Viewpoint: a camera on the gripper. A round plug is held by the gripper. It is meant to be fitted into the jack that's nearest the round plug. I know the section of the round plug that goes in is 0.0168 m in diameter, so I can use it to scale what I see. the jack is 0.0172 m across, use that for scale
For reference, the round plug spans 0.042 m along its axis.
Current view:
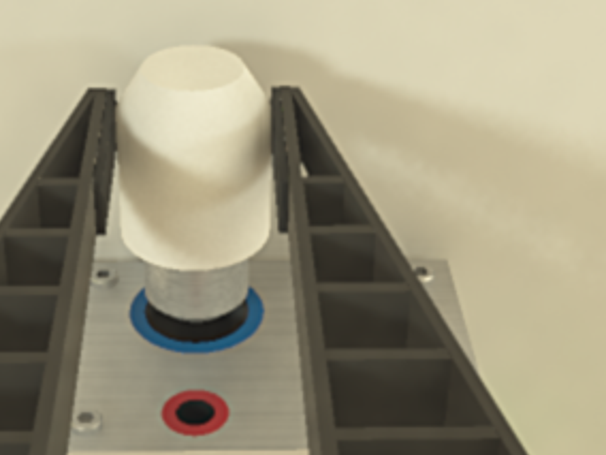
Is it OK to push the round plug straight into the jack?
Yes. It's lined up and straight, so push it straight in.
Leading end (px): (196, 298)
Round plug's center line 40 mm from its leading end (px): (192, 79)
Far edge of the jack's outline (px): (196, 279)
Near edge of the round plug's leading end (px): (197, 321)
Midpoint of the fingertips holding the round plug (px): (193, 112)
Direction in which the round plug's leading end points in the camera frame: [0.00, 0.88, 0.48]
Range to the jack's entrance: 20.9 cm
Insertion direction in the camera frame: [0.01, 0.88, 0.48]
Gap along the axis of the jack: 2.2 mm
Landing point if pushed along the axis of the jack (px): (196, 309)
